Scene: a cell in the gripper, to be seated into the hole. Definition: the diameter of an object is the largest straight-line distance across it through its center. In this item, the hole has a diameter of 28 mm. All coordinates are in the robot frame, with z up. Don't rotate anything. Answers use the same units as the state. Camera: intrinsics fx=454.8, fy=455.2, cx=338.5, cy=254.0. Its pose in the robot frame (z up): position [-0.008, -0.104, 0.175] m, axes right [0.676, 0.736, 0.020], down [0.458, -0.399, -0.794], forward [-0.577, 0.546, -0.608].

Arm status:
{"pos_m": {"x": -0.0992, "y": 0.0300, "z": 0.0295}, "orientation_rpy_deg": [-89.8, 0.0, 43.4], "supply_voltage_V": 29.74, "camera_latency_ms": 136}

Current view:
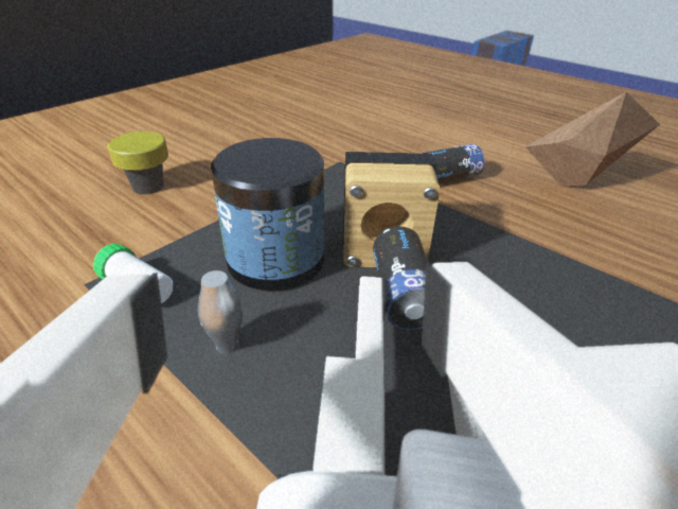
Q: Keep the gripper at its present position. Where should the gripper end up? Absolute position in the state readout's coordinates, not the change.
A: {"x": -0.0992, "y": 0.0300, "z": 0.0295}
